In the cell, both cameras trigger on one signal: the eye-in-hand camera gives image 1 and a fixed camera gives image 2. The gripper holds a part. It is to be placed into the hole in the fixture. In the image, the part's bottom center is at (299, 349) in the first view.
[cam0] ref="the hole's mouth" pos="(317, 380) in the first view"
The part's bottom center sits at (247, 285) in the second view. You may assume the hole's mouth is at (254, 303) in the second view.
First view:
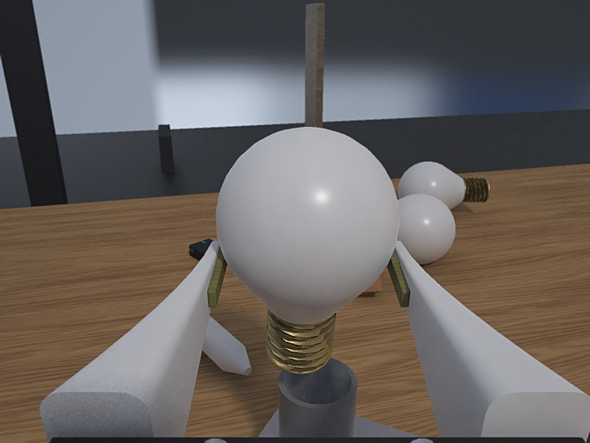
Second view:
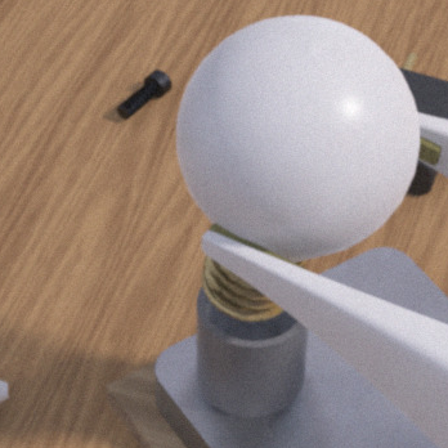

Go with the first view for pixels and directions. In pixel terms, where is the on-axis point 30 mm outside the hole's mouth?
(319, 316)
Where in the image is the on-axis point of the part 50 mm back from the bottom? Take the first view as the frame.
(305, 244)
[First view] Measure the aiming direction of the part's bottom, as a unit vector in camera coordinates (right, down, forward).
[-0.04, 0.84, 0.54]
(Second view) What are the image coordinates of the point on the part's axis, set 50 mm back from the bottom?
(289, 164)
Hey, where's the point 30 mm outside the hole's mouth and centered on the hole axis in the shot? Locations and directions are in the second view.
(257, 229)
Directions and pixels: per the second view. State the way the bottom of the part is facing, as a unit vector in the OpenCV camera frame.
[-0.30, 0.63, 0.72]
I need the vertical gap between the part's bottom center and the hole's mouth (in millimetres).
16 mm
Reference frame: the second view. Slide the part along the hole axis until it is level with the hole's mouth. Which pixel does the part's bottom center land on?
(245, 323)
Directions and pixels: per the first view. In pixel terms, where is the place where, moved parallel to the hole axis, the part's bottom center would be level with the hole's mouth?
(299, 383)
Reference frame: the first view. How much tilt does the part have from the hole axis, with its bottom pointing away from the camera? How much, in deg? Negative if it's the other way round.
11
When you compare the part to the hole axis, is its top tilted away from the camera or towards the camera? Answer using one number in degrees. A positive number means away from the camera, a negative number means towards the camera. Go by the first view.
-11
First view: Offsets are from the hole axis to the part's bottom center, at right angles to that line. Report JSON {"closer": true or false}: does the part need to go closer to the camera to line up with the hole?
{"closer": false}
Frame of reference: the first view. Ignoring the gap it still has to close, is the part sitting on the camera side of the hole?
Yes
